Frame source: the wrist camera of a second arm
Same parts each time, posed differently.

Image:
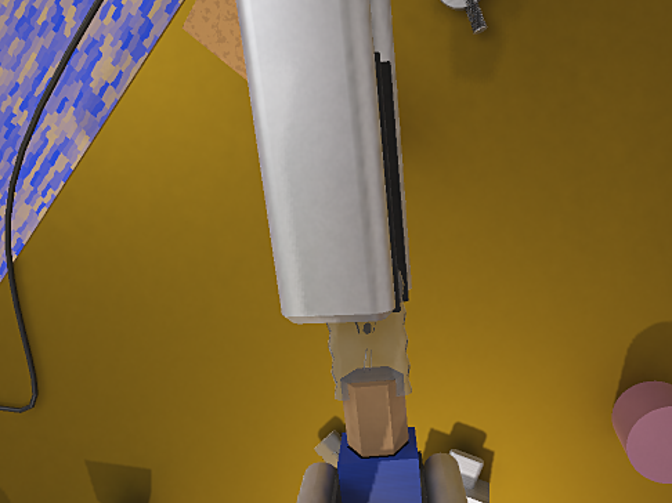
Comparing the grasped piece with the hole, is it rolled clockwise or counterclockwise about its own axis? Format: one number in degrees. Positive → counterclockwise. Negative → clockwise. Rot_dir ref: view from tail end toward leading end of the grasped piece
0

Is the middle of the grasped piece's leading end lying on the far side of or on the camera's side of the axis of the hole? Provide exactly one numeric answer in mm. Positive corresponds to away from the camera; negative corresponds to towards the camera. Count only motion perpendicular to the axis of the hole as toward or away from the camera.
0.1

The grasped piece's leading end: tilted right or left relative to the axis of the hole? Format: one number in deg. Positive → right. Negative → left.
0
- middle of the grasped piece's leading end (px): (378, 443)
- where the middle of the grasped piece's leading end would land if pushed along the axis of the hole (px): (378, 444)
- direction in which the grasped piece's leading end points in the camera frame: [0.09, 0.95, 0.30]

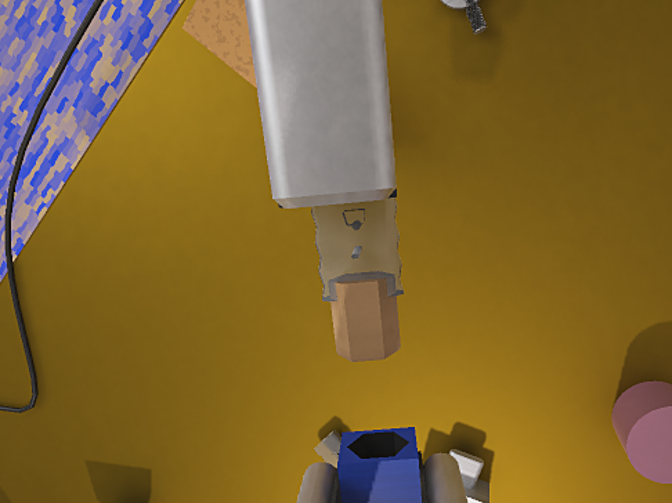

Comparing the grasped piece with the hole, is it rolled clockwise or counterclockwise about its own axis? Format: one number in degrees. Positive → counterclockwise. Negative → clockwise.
0

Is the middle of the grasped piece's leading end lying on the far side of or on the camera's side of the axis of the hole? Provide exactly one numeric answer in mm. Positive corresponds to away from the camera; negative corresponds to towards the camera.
0.0

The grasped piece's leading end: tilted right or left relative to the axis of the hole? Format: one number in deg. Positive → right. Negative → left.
0
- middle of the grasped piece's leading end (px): (368, 352)
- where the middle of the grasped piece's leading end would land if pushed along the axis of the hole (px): (378, 444)
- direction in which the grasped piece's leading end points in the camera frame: [0.09, 0.95, 0.30]

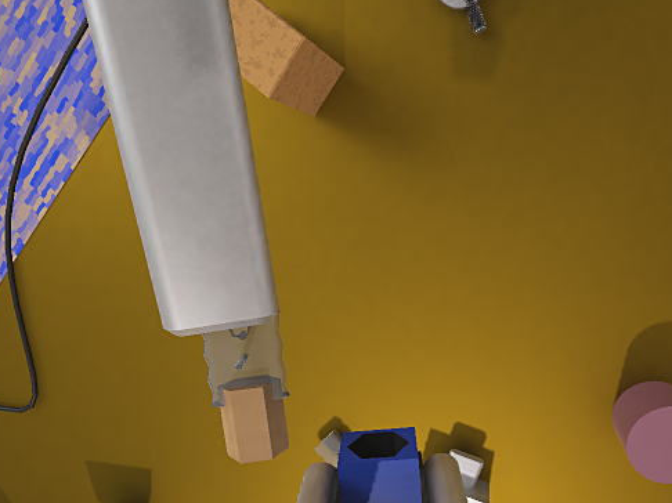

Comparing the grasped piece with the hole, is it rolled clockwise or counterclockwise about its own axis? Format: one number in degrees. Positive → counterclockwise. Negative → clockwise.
9
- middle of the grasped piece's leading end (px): (258, 452)
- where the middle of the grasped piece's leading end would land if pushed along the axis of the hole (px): (259, 455)
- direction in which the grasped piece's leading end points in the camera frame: [0.09, 0.98, 0.19]

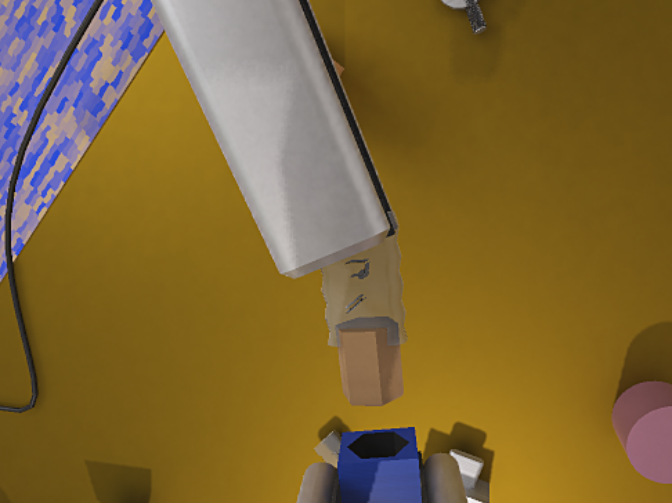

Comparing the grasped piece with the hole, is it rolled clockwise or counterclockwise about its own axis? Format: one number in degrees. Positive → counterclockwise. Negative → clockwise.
-13

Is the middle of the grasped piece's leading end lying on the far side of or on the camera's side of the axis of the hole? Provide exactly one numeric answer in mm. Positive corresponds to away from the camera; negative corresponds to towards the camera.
-0.1

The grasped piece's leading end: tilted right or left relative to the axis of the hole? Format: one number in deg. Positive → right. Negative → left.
0
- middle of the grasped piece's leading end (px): (373, 395)
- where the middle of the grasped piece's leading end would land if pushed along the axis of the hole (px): (378, 444)
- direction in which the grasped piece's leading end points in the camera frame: [0.09, 0.95, 0.30]

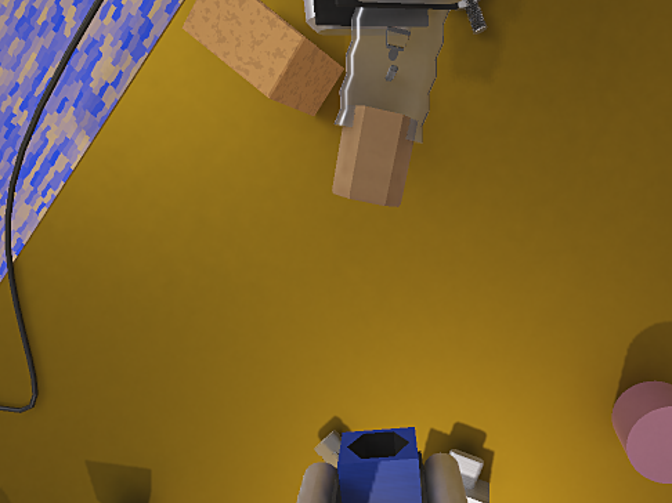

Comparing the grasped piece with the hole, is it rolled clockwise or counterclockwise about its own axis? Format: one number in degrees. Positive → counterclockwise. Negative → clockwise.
4

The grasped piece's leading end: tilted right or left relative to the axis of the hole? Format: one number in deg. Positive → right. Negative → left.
-17
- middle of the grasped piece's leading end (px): (366, 200)
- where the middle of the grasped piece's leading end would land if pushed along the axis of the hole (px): (389, 443)
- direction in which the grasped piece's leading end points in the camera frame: [-0.20, 0.93, 0.31]

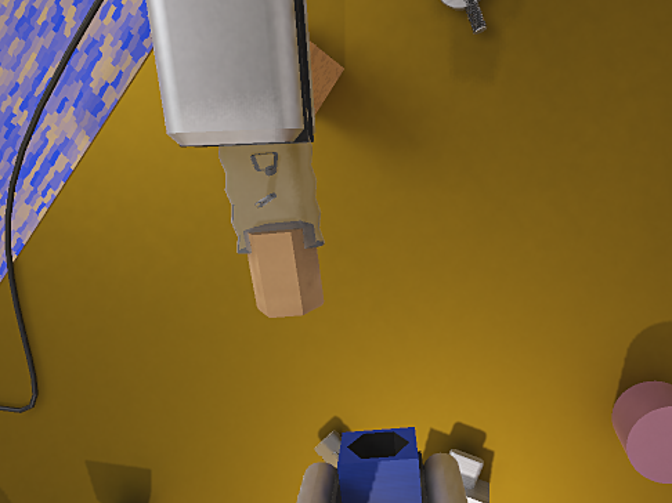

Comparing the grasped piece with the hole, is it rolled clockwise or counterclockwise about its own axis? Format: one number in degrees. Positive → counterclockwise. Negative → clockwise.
-1

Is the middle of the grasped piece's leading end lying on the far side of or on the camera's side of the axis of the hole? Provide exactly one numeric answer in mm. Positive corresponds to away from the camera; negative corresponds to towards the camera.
-0.8

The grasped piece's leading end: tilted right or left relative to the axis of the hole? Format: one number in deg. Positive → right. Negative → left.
1
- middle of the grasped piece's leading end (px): (290, 307)
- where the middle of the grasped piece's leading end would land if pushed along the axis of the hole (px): (311, 455)
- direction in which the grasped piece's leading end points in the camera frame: [0.09, 0.92, 0.39]

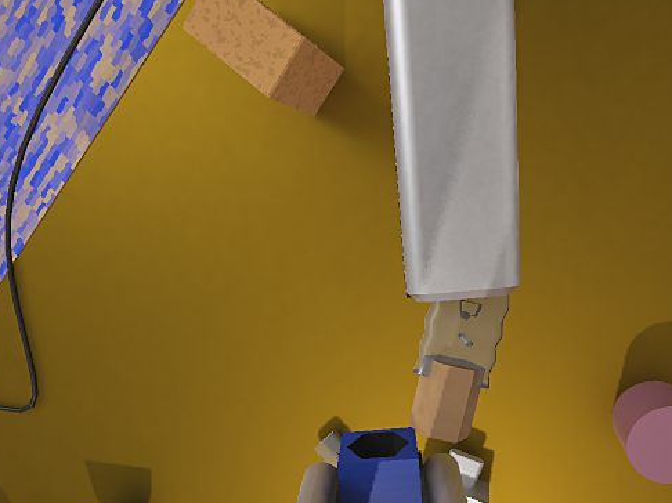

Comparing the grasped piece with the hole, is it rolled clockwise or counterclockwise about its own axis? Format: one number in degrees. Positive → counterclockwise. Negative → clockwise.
-1

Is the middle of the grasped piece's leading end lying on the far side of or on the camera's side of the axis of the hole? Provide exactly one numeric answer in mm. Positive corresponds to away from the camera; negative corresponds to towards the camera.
-0.1

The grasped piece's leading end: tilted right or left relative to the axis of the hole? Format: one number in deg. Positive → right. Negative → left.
-17
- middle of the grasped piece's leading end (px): (438, 431)
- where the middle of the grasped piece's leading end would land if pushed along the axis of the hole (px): (438, 440)
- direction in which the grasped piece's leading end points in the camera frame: [-0.21, 0.96, 0.17]
